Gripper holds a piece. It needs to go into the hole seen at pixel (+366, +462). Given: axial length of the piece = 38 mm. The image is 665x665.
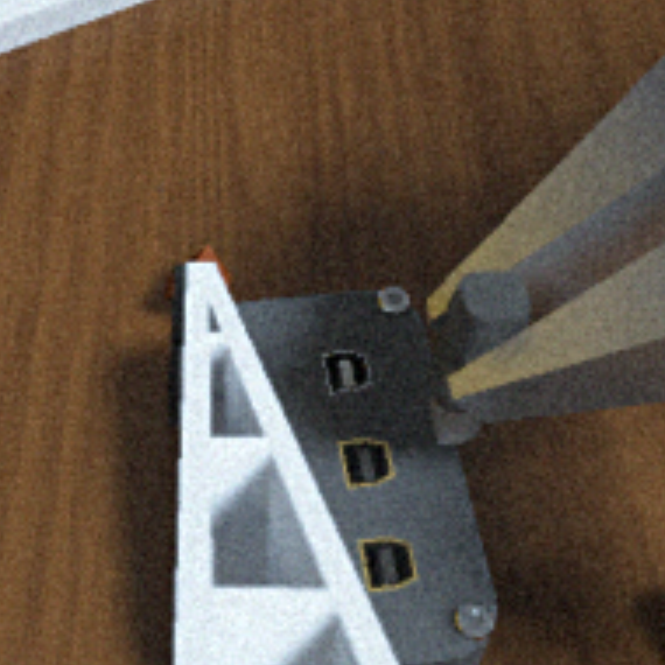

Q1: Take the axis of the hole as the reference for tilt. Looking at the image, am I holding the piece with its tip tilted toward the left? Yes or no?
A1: Yes

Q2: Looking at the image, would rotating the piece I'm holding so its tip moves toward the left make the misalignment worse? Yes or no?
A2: Yes

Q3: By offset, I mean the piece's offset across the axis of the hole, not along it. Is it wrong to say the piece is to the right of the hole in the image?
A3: No

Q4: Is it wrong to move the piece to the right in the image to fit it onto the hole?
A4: Yes

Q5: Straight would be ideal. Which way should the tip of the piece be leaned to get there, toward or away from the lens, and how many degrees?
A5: Away from the lens, 3°

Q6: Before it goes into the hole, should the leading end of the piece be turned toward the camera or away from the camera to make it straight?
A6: away

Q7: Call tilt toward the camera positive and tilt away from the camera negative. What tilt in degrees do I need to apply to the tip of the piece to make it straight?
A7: -3°

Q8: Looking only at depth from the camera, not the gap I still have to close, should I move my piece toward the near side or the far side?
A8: Toward the near side.

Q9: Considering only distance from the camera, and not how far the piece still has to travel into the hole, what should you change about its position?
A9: Move it closer to the camera

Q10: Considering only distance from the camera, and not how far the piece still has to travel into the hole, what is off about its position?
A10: It is too far from the camera
